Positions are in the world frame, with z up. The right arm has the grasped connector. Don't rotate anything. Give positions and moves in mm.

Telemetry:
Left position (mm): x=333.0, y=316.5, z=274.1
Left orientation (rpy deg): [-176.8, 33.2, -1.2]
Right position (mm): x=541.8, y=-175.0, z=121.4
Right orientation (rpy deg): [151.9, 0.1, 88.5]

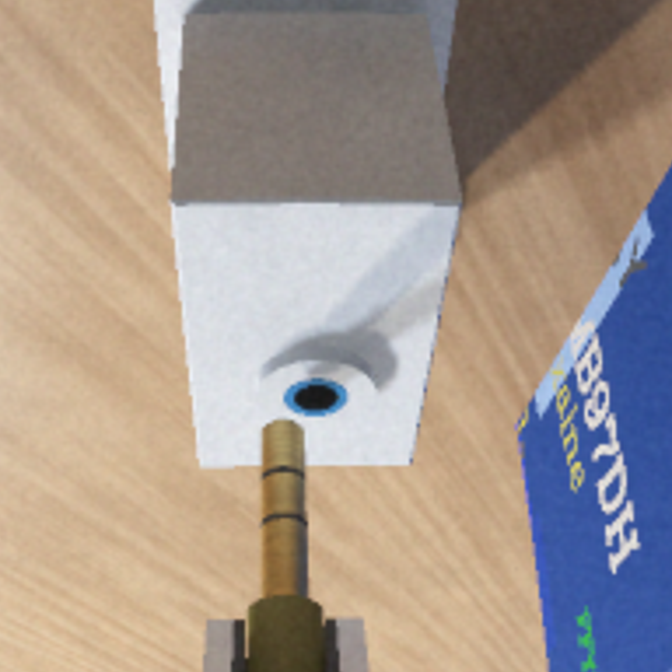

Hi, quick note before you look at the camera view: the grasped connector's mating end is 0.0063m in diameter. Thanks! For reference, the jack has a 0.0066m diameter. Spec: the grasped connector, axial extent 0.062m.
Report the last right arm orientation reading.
[151.9, 0.1, 88.5]
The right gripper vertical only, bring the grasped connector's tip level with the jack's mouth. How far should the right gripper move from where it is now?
x=0.0, y=0.0, z=-4.5
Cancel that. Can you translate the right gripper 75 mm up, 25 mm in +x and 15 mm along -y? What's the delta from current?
x=25.0, y=-15.0, z=75.0
